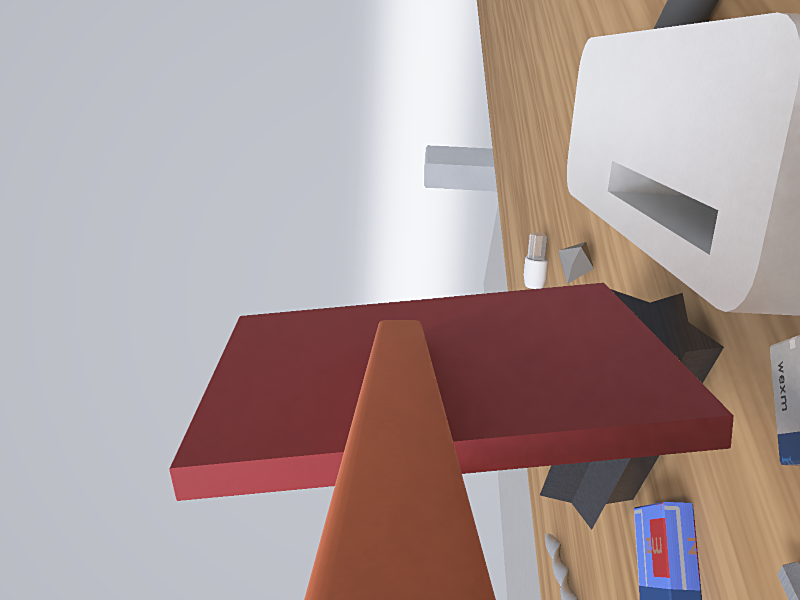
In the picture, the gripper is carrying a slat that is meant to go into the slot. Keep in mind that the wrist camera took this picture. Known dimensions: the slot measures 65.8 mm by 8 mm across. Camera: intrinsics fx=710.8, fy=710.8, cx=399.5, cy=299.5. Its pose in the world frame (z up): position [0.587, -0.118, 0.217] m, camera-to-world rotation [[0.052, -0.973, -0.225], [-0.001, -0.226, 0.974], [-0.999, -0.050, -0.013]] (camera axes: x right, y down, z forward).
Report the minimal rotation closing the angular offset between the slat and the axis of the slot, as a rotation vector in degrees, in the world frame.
[-2, 8, 0]
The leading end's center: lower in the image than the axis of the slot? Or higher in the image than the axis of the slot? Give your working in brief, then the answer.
Leading end at (654, 348), slot at (651, 198)
Gap along the axis ≈ 3.3 mm
Pushed straight in, it lands at (671, 349)
Its miss has a component of 148.8 px down in the image
Scale that way ≈ 4.81 px/mm
Offset = 148.8 / 4.81 = 30.9 mm
=> Lower
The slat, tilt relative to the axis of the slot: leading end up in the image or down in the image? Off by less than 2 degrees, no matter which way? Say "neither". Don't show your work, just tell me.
Up
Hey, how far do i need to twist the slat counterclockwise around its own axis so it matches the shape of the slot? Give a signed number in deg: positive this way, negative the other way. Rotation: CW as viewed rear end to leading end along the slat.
2
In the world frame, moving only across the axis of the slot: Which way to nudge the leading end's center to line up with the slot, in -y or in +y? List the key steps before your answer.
Move down in the image ≈ -30.9 mm, along [-0.99, -0.17, 0.00]
Move away from the camera ≈ 17.2 mm, along [-0.17, 0.99, 0.00]
y: -30.9 × -0.17 + 17.2 × 0.99 = 22.3 mm
=> +y
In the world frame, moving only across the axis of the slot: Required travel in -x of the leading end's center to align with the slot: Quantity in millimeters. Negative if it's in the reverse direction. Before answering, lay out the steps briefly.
Move down in the image ≈ -30.9 mm, along [-0.99, -0.17, 0.00]
Move away from the camera ≈ 17.2 mm, along [-0.17, 0.99, 0.00]
x: -30.9 × -0.99 + 17.2 × -0.17 = 27.7 mm
=> -27.7
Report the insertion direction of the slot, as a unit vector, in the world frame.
[0.00, 0.00, -1.00]
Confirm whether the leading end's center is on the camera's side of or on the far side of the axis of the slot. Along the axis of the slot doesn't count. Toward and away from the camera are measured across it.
Camera's side
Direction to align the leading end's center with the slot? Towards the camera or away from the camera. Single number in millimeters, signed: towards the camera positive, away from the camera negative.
-17.2
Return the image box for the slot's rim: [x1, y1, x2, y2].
[607, 160, 718, 255]
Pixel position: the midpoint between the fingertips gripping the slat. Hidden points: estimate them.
(399, 356)
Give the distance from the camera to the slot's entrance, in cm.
16.7 cm
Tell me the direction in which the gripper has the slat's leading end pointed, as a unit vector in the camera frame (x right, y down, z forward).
[1.00, -0.09, 0.01]
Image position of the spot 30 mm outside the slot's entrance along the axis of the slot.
(514, 191)
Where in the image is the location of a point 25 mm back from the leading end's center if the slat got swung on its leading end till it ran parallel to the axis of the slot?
(528, 342)
